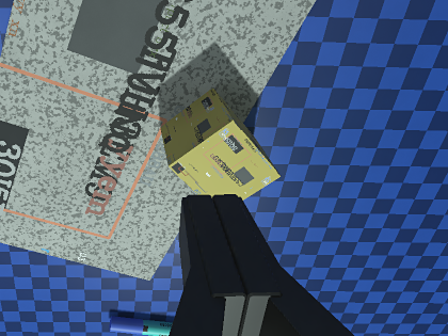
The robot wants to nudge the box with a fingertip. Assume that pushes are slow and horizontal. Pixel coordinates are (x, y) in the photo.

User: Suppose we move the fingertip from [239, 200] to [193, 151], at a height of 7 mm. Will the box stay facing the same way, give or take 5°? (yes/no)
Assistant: no
